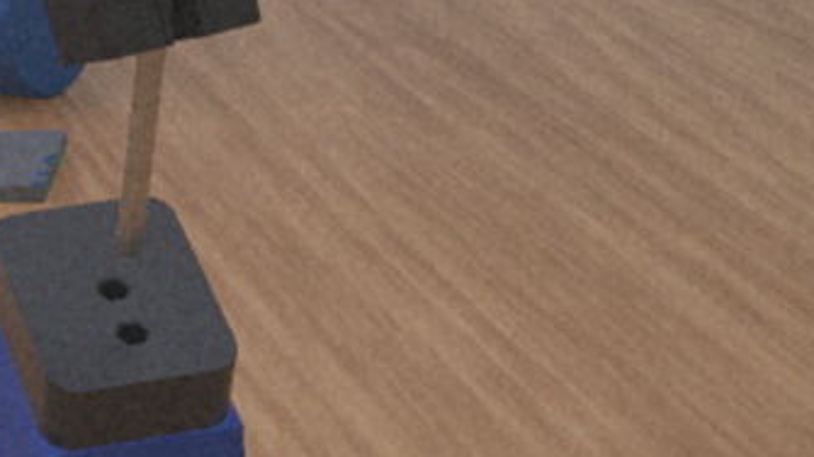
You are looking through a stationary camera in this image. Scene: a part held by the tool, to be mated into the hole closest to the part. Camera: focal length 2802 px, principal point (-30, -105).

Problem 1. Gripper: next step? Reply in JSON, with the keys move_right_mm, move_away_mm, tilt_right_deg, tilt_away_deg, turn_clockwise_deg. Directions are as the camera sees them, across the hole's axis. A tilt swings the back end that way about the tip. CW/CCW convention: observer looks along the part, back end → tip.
{"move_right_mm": -1.3, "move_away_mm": 1.4, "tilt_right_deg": 0, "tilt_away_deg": 0, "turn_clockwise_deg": 9}
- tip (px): (128, 249)
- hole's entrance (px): (114, 288)
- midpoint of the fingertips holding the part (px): (161, 45)
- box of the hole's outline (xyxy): [99, 277, 129, 299]
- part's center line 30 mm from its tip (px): (149, 67)
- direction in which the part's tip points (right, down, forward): [-0.05, 0.81, 0.59]
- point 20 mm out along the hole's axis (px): (127, 172)
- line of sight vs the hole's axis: 46°
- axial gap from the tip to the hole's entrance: 0.84 cm
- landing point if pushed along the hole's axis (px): (123, 297)
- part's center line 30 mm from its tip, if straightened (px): (149, 67)
